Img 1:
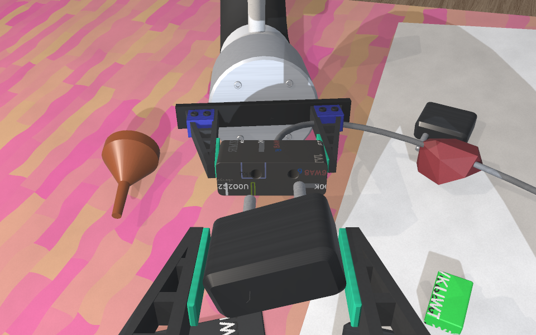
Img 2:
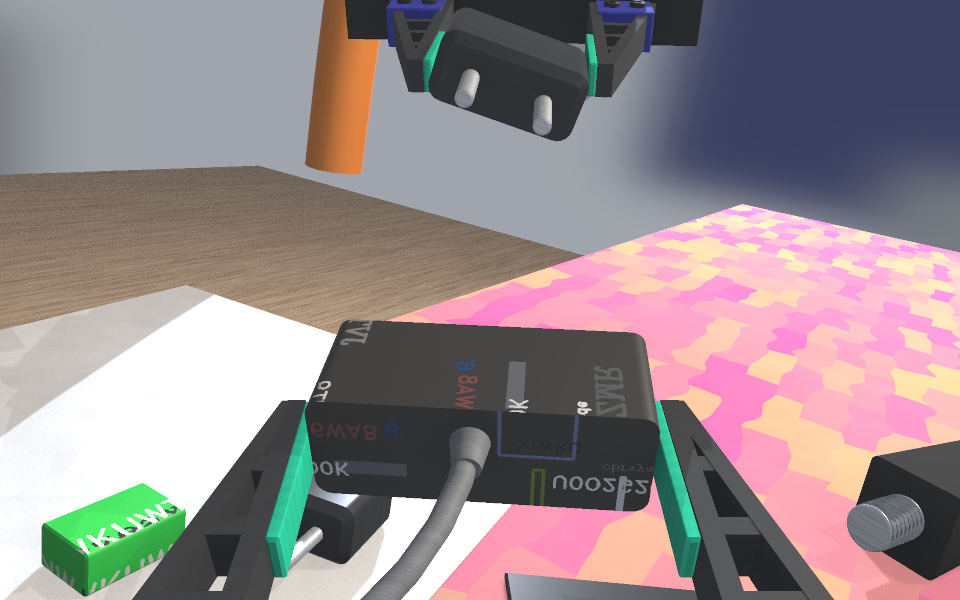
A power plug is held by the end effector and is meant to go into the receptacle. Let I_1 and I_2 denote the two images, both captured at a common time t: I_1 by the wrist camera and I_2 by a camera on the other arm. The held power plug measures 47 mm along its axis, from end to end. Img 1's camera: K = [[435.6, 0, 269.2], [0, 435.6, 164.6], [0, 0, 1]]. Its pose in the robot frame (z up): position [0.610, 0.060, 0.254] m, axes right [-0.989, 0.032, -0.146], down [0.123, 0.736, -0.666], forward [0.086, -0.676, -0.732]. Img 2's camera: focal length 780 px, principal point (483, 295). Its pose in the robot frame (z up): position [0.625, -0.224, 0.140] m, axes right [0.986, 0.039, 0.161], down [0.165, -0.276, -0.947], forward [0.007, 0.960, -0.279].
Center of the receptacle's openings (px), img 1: (274, 174)
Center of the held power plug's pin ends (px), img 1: (274, 192)
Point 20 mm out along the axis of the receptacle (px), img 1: (274, 197)
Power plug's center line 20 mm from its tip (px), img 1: (274, 227)
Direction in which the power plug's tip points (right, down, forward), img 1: [0.01, -0.52, 0.85]
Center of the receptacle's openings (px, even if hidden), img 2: (482, 355)
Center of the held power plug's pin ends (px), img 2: (503, 113)
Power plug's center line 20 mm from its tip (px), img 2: (507, 87)
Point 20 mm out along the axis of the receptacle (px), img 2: (490, 298)
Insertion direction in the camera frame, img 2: [-0.08, 0.53, -0.85]
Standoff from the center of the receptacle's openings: 5.55 cm
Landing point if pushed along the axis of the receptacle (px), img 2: (483, 222)
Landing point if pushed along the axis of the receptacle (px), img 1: (274, 125)
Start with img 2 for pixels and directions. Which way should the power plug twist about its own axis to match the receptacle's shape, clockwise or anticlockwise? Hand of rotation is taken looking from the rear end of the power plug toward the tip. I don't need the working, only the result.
Clockwise
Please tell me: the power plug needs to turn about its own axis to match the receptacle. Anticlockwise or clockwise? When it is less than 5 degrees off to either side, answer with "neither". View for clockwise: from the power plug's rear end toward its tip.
Clockwise
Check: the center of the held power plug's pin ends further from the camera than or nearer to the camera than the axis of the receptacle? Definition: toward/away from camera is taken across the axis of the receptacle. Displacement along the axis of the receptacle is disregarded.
Nearer
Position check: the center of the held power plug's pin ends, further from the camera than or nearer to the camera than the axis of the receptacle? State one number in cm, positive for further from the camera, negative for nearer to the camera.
-2.76
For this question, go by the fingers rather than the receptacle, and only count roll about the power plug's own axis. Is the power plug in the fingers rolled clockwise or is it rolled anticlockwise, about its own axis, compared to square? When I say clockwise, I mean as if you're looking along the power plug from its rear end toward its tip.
Anticlockwise
